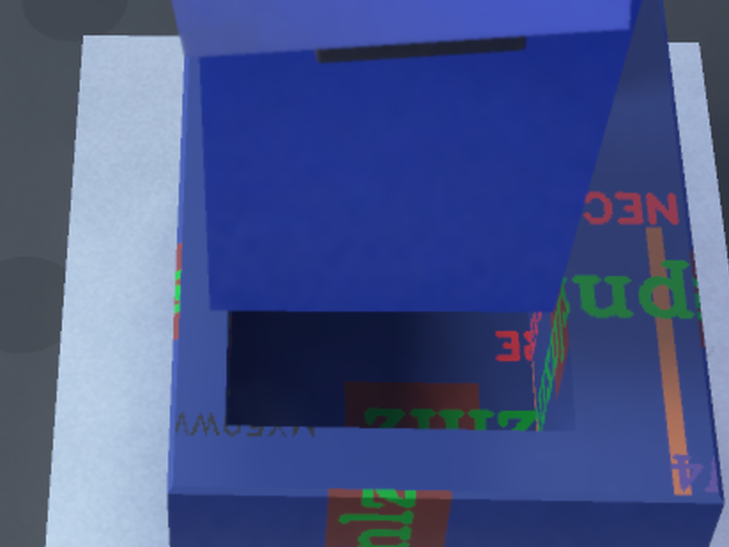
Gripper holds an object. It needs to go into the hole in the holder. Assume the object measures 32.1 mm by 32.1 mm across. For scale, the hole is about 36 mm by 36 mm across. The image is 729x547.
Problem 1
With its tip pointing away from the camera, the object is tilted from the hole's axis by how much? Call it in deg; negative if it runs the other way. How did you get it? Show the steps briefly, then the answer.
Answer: If it were straight, the object would be seen about 37° from end-on
It's seen about 29° from end-on
Its top leans 37 - 29 = 8° toward the camera, so its tip points away from the camera
So: 8
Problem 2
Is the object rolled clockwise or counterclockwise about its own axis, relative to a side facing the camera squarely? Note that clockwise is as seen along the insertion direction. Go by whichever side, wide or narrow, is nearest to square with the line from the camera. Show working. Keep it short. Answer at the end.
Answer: Across its tip, its midline runs from (216, 162) to (539, 163)
Square to the camera, that would run from (217, 146) to (539, 178)
So it's rolled about 6° counterclockwise
So: counterclockwise
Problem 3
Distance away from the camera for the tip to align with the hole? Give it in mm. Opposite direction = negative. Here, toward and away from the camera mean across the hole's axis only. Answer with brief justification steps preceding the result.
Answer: Tip at (377, 162), hole at (396, 283)
Gap along the axis ≈ 26.3 mm
Pushed straight in, it lands at (365, 311)
Its miss has a component of 31.2 px toward the camera
Scale that way ≈ 7.77 px/mm
Offset = 31.2 / 7.77 = 4.0 mm
So: 4.0
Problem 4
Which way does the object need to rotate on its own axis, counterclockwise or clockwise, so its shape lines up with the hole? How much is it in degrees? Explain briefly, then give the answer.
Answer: Across its tip, its midline runs from (216, 162) to (539, 163)
Matched to the hole, that would run from (216, 161) to (539, 164)
So it's rolled about 1° counterclockwise
So: clockwise, 1°
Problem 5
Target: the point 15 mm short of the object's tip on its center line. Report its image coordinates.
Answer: (385, 84)
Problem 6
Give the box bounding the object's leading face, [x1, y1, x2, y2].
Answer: [214, 25, 548, 309]
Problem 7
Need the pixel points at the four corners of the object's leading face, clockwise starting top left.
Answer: (218, 25), (530, 25), (548, 309), (214, 308)
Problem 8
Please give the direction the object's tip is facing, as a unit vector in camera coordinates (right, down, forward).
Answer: [0.02, 0.45, 0.89]
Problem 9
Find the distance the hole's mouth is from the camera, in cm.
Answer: 24.3 cm
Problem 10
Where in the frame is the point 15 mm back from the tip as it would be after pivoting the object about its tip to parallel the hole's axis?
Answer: (385, 64)
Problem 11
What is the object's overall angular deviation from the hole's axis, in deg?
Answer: 9°
